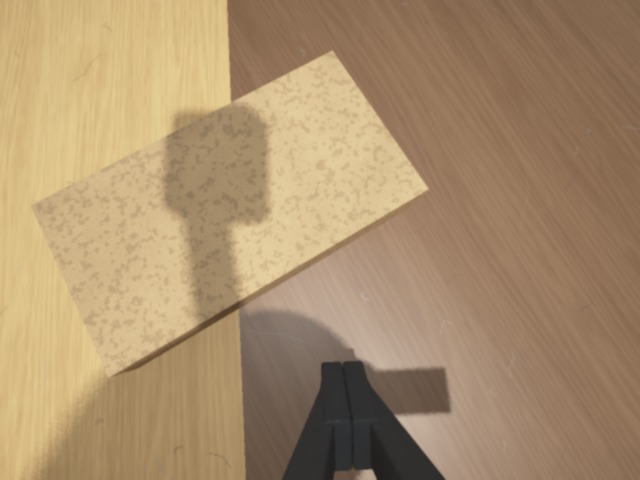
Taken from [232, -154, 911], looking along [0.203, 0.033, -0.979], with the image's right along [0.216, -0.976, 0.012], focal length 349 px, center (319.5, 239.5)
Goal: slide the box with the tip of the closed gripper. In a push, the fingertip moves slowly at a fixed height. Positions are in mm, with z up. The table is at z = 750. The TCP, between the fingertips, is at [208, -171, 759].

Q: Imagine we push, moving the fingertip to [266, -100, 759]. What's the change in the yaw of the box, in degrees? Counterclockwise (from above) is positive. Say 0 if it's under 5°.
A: -26

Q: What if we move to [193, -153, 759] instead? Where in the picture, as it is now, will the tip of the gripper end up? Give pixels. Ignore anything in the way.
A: [290, 408]
